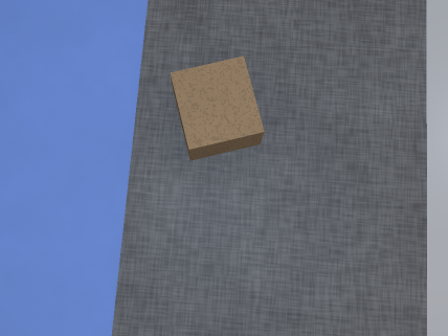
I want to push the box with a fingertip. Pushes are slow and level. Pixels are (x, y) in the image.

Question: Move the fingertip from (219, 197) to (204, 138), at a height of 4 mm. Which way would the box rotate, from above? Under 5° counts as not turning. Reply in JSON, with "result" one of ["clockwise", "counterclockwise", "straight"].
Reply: {"result": "clockwise"}
